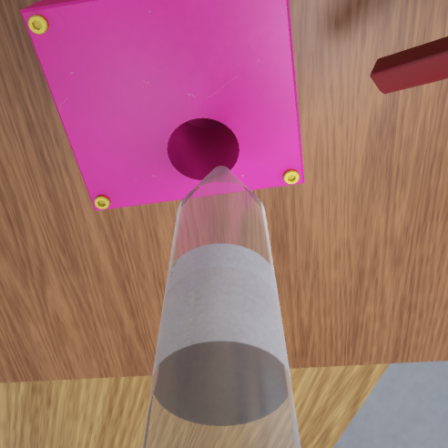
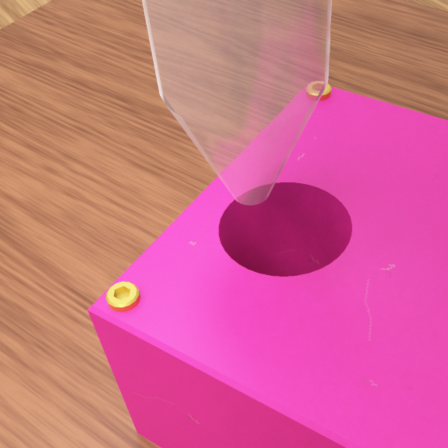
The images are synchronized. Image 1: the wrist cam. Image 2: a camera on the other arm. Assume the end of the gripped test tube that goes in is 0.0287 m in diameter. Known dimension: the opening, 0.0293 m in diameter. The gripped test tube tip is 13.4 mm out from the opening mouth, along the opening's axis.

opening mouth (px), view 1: [203, 150]
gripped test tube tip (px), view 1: [221, 173]
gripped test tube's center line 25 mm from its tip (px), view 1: [221, 217]
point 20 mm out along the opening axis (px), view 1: [201, 178]
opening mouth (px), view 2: [284, 226]
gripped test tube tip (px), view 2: [251, 193]
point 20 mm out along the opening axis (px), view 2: [283, 152]
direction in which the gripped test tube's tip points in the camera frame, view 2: [0.07, 0.63, 0.77]
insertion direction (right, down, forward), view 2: [0.07, 0.63, 0.77]
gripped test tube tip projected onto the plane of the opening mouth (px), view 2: [254, 240]
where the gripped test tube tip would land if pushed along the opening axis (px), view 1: [221, 155]

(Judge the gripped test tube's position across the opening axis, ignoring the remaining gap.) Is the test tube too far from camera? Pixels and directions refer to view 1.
Yes
